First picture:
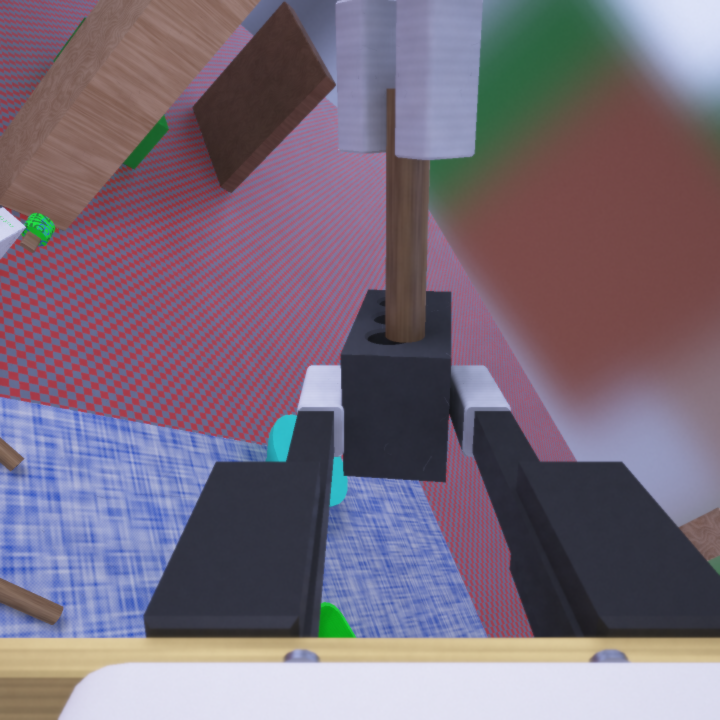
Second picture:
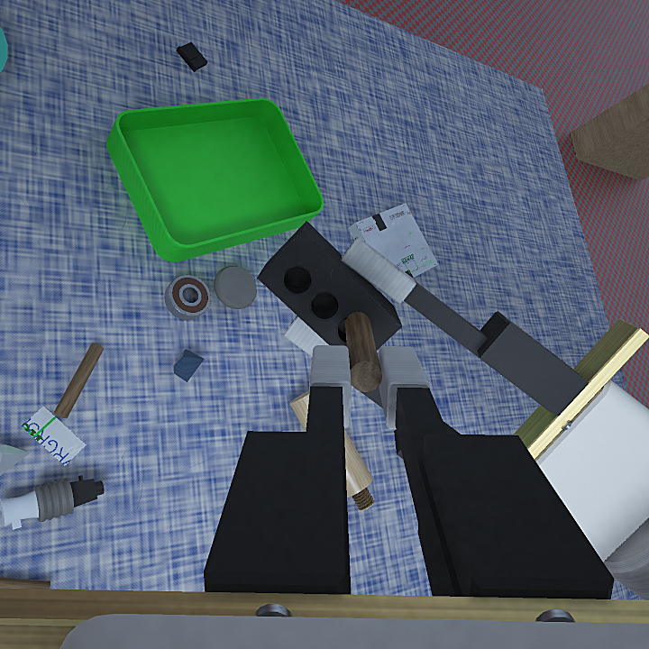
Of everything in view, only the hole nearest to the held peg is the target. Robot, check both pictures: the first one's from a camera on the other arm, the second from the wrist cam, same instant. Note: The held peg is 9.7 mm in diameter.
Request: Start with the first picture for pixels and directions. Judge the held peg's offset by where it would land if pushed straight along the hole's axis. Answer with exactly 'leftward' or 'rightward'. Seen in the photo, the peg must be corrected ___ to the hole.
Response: leftward

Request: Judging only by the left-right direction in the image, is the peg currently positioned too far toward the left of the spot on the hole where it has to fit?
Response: No
